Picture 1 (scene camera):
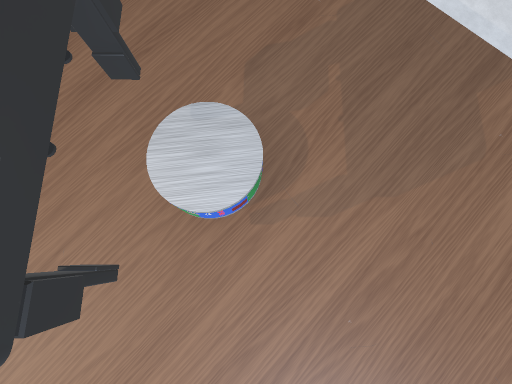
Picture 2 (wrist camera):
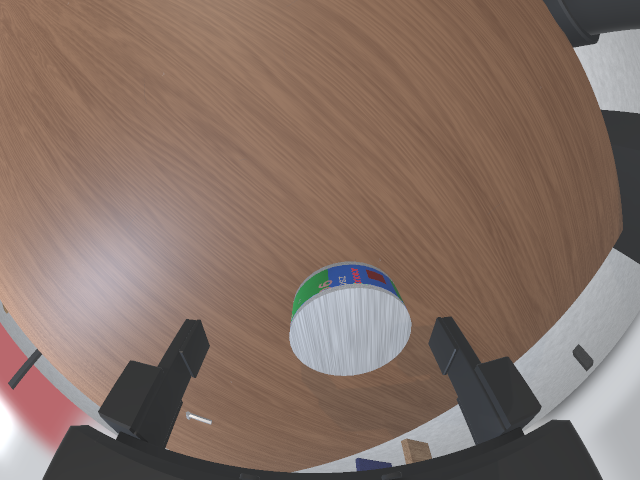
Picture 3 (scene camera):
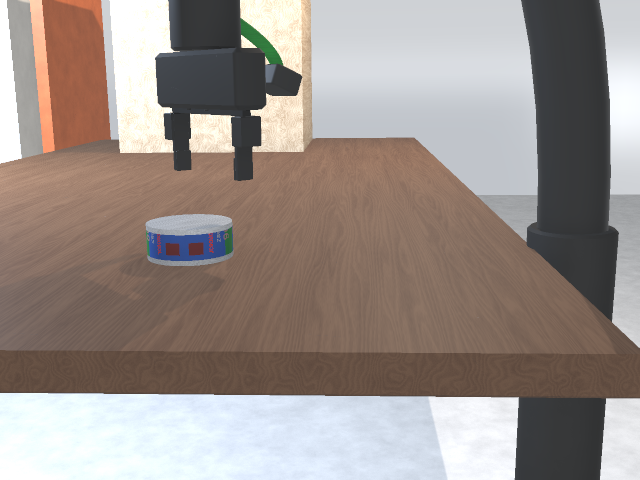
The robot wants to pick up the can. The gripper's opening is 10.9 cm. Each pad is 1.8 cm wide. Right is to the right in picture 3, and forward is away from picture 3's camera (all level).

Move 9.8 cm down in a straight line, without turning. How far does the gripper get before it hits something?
About 7.7 cm
